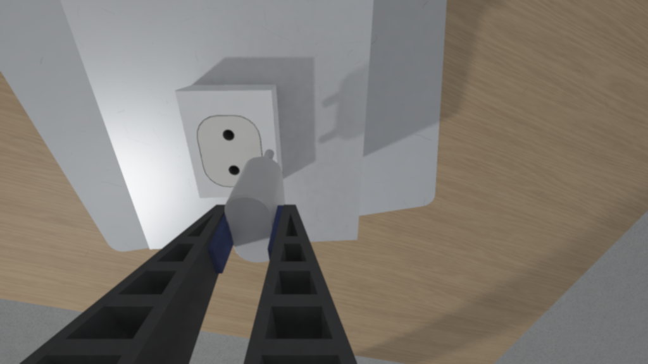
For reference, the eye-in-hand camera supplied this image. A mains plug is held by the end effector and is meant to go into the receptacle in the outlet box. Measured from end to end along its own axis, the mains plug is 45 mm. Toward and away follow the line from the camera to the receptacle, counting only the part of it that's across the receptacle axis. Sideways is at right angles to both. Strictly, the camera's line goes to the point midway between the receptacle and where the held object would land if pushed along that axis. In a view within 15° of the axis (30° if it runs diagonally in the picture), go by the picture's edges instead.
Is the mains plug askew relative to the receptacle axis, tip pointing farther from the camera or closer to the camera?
closer
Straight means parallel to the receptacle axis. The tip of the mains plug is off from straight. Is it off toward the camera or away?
toward
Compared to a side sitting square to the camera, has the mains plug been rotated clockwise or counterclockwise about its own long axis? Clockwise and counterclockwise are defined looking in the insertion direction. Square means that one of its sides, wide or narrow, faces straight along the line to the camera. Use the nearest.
counterclockwise
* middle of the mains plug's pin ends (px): (271, 169)
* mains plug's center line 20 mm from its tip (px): (264, 192)
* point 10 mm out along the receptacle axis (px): (226, 160)
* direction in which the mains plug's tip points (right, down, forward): [0.00, -0.56, 0.83]
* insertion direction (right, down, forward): [-0.07, -0.44, 0.89]
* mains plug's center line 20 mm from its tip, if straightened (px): (267, 187)
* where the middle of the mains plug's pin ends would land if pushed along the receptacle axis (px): (273, 164)
